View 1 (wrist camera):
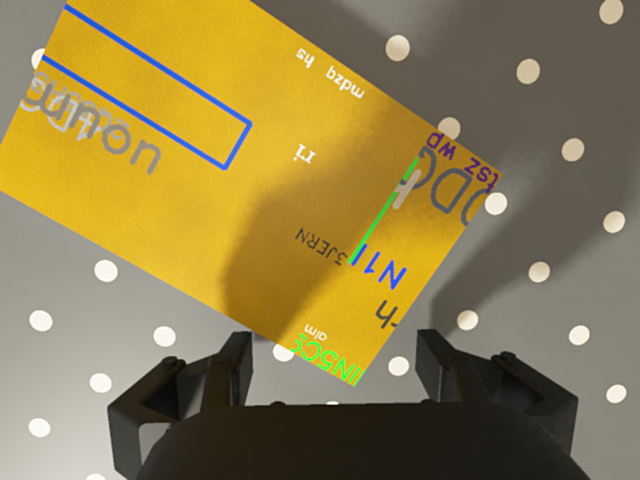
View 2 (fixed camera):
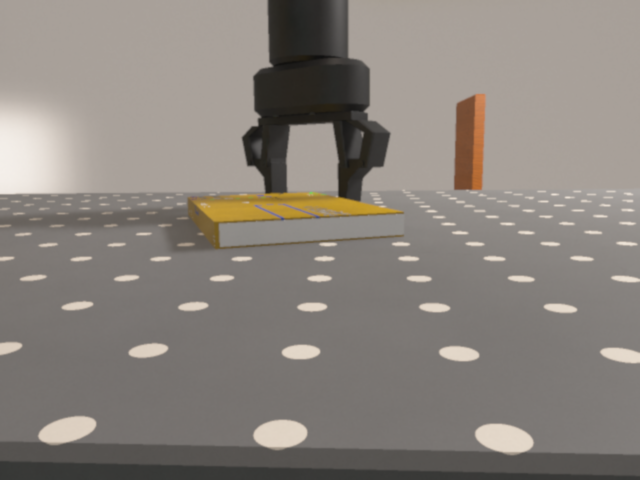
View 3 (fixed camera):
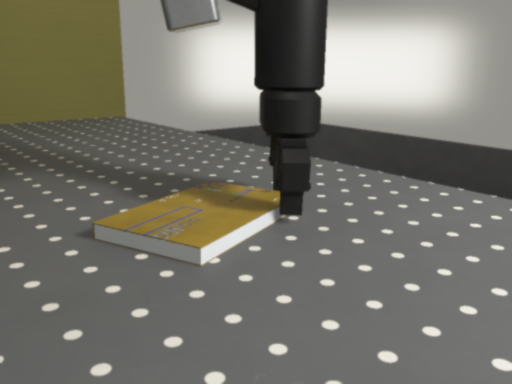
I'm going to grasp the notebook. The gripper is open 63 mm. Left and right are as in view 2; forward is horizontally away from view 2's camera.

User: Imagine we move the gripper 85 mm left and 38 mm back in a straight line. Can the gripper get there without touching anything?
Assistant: No
